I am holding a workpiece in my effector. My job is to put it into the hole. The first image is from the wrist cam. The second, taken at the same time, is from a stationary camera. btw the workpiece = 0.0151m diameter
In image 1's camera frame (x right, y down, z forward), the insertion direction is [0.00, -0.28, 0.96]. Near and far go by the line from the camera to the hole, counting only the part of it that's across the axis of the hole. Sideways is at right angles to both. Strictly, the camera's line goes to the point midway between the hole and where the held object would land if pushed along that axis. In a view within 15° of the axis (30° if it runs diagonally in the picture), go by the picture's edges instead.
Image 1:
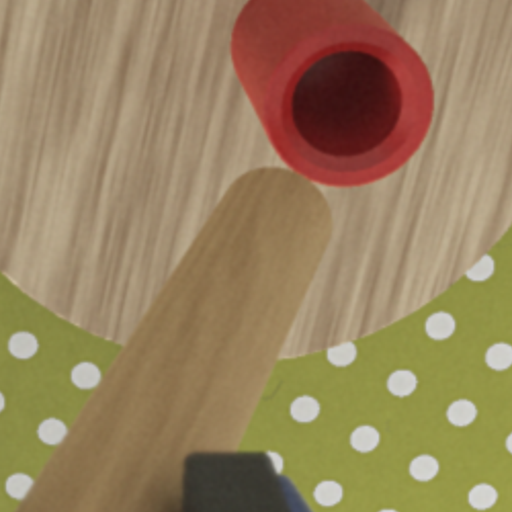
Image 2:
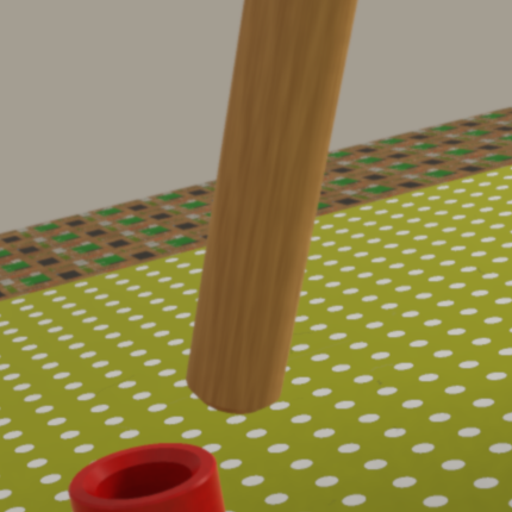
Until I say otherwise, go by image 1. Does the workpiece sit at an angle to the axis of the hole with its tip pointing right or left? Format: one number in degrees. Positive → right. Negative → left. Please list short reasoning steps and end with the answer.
Tip at (278, 214)
50 mm back along its center line: (178, 395)
If it were straight, that would be at (358, 392)
The difference has a component of 159.3 px left
At about 9.77 px/mm, that's 159.3 / 9.77 = 16.3 mm
Its tail end leans asin(16.3 / 50) = 19° that way, so its tip points right
=> 19
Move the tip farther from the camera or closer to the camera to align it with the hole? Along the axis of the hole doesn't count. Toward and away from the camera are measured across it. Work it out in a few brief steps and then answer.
Image 1: tip at (278, 214), hole at (349, 107)
Image 2: tip at (231, 395), hole at (141, 472)
Let g be the gap along the axis, d the offset away from image 1's camera, and s the offset to the right in image 1
s ≈ -15.4 mm
In image 1 it looks 6.3 mm out along the axis: 0.35 g + 0.93 d + 0.1 s = 6.3
In image 2 it looks 8.9 mm out along the axis: 0.92 g + 0.37 d + 0.1 s = 8.9
Solving: g = 9.4 mm, d = 4.9 mm
=> Closer
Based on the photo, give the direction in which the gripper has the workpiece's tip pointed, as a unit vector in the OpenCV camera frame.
[0.35, -0.30, 0.89]
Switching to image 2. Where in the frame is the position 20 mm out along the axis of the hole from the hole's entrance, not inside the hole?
(117, 353)
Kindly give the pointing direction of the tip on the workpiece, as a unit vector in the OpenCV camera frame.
[-0.15, 0.87, 0.46]
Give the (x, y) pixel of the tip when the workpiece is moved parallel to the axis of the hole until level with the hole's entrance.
(241, 450)
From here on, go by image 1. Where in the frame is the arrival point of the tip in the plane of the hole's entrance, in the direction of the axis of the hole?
(267, 190)
